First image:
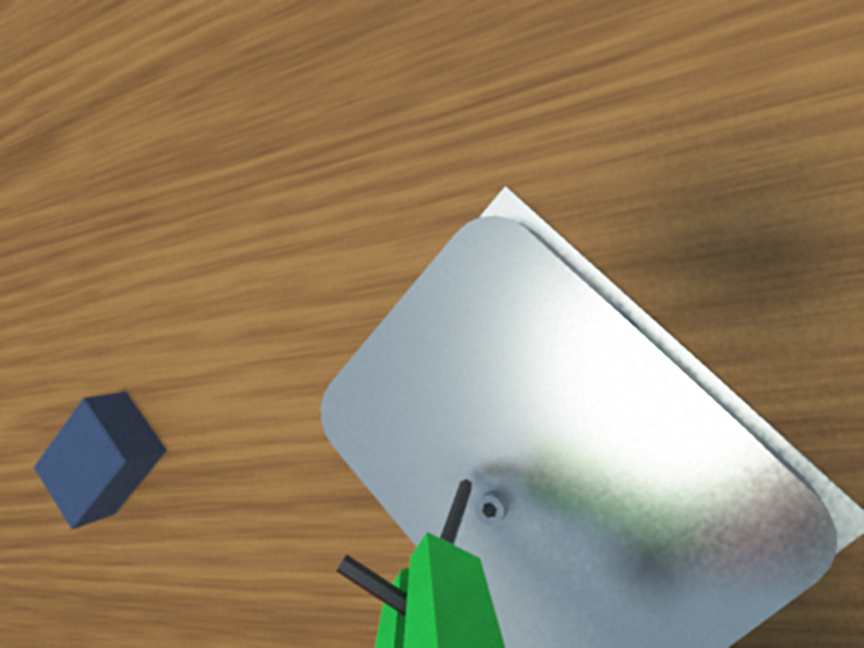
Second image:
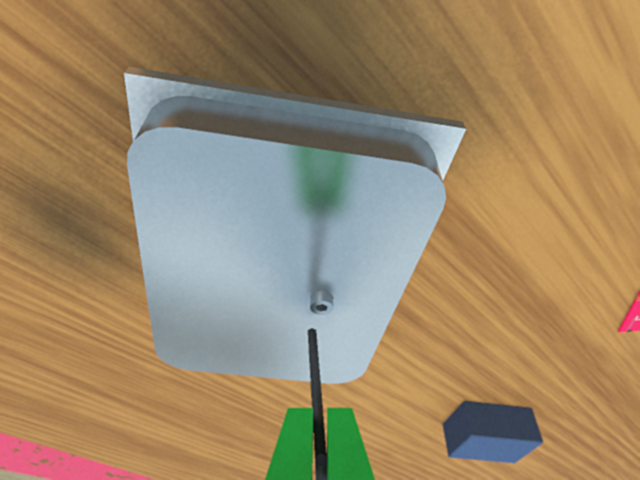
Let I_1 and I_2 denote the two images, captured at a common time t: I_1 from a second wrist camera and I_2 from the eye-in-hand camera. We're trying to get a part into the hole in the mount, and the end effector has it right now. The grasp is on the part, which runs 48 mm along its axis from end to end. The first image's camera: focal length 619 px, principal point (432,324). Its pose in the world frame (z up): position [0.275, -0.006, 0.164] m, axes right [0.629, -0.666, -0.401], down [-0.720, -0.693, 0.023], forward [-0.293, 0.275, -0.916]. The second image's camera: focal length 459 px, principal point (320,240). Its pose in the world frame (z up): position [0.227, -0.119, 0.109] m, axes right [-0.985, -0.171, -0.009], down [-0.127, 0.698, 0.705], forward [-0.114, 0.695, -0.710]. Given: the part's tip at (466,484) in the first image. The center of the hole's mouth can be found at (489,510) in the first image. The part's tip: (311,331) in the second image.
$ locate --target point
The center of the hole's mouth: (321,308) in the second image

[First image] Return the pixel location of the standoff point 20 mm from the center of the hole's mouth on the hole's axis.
(459,538)
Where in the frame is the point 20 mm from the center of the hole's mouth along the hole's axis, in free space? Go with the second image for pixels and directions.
(321,365)
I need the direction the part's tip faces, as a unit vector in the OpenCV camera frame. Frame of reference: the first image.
[0.22, -0.23, 0.95]
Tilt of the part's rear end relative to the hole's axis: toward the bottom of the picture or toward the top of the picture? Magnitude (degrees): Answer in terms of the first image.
Down, 12°
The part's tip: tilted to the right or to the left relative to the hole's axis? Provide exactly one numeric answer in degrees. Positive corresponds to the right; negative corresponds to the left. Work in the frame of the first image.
-11
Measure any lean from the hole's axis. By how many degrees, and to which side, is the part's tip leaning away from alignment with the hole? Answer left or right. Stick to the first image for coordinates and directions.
11 degrees, left
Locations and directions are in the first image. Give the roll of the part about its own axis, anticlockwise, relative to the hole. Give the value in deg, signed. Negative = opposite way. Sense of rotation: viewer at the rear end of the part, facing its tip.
10
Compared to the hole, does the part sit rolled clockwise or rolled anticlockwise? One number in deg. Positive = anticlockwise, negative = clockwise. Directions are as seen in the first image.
10
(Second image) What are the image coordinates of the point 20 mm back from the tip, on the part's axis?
(315,378)
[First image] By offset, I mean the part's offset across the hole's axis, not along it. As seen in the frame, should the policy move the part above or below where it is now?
Below
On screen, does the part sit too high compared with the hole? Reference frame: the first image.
Yes
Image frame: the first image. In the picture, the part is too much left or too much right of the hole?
Too much left
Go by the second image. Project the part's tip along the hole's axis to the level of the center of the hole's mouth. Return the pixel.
(312,322)
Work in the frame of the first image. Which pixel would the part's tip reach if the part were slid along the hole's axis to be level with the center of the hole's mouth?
(471,480)
